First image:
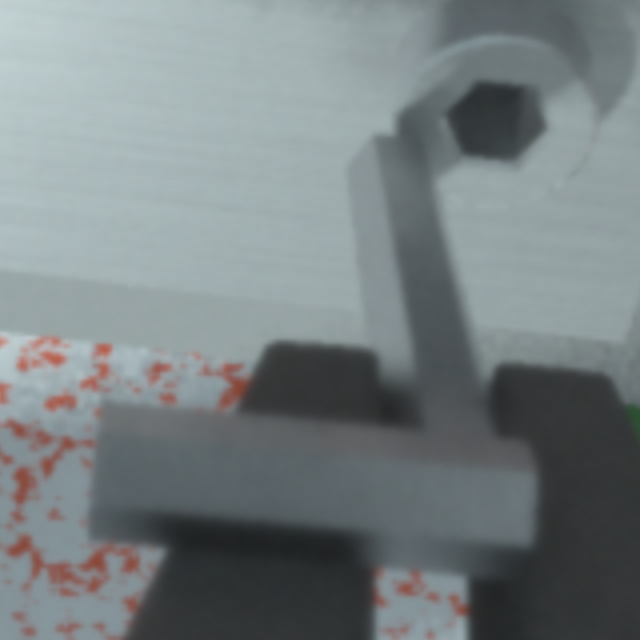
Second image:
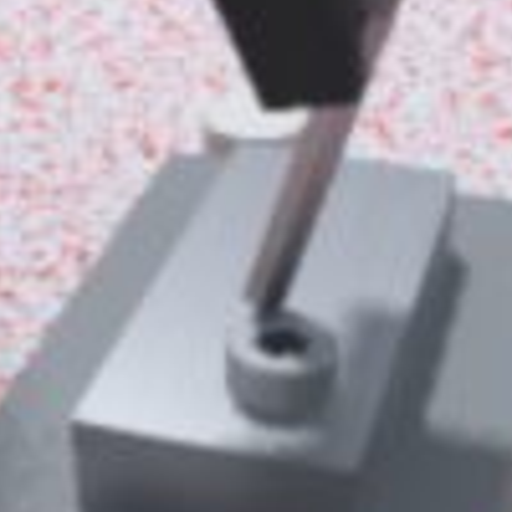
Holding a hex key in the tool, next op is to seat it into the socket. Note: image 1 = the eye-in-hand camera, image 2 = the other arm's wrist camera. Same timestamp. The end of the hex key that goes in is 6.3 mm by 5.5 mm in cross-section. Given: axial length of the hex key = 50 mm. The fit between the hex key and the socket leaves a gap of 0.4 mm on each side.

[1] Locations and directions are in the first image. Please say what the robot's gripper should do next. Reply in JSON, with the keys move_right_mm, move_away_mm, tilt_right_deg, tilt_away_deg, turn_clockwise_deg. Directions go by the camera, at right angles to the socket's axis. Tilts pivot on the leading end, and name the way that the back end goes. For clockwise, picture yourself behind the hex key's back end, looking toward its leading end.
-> {"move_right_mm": 7.5, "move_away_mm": -2.5, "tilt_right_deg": -4, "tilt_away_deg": 16, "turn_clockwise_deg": 1}
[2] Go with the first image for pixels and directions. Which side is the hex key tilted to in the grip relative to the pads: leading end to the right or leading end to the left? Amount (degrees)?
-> 0°
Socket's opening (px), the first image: [497, 126]
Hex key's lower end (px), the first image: [390, 171]
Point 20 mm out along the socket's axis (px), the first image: [519, 312]
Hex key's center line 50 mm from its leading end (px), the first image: [461, 538]
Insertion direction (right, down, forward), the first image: [0.02, -0.57, 0.82]
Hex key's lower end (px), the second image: [263, 300]
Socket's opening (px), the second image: [281, 339]
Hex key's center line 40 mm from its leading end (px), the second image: [363, 36]
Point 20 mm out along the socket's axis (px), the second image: [284, 201]
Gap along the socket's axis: 0.001 m
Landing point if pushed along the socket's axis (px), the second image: [263, 305]
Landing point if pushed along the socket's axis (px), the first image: [390, 164]
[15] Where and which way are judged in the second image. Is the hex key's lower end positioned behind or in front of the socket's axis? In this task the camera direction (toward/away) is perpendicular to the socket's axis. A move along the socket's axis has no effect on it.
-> Behind
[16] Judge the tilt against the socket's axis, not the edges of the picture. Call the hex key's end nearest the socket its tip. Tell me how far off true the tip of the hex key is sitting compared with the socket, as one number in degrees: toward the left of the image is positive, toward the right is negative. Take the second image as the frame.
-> 16°
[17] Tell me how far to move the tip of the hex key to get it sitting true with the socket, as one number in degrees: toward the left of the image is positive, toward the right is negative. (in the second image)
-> -16°
